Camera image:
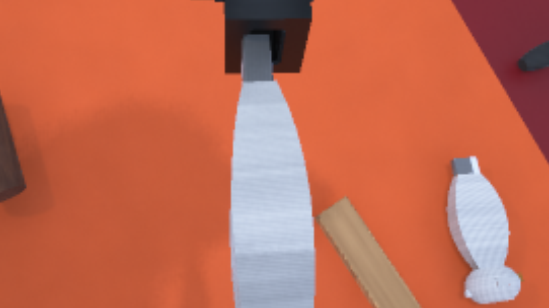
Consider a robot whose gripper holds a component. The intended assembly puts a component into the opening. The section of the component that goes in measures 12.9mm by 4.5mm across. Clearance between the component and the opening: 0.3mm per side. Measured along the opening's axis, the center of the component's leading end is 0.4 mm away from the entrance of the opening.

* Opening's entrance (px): [265, 48]
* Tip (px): [254, 50]
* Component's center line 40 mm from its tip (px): [272, 299]
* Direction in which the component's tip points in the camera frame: [-0.09, -0.87, 0.48]
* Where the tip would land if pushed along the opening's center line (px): [254, 48]
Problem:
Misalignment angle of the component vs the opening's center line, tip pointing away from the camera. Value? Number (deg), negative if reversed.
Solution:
2
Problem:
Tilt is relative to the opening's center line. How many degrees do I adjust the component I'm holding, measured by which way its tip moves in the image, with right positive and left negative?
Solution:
2°
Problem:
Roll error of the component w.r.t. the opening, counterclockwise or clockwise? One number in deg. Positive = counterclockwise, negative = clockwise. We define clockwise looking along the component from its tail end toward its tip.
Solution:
0
